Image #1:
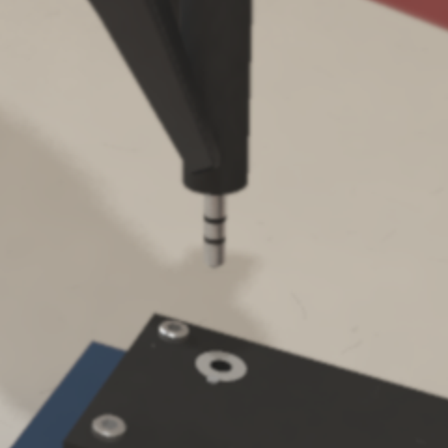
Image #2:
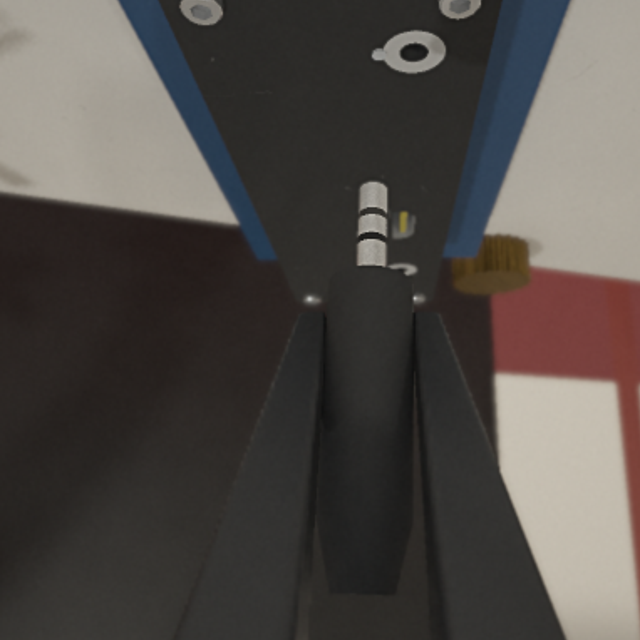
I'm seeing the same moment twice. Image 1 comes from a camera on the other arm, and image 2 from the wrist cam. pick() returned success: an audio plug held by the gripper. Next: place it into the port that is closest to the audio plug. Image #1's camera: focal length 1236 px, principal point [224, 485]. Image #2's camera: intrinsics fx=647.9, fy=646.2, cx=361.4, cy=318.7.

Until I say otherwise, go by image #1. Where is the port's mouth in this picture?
[221, 366]
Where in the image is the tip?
[214, 264]
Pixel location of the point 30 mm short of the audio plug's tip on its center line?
[216, 77]
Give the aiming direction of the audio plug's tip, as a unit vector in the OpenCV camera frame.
[-0.01, 0.79, 0.61]
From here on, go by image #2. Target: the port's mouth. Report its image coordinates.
[414, 52]
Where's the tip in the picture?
[373, 186]
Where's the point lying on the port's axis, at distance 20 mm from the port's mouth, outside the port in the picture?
[416, 181]
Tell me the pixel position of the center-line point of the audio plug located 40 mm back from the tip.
[364, 510]
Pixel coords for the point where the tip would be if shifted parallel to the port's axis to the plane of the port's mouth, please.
[373, 39]
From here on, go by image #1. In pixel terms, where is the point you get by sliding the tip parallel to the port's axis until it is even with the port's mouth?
[195, 378]
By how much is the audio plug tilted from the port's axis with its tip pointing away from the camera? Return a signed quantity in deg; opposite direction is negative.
0
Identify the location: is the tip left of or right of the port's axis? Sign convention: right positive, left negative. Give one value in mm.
-3.9
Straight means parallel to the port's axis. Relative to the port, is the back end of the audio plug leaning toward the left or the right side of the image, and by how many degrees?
Toward the left side, 8 degrees
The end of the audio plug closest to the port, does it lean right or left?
It leans right.
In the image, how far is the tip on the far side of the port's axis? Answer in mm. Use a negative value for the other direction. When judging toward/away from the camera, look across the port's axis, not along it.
-5.0
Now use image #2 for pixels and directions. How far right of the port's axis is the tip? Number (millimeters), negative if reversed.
-5.6
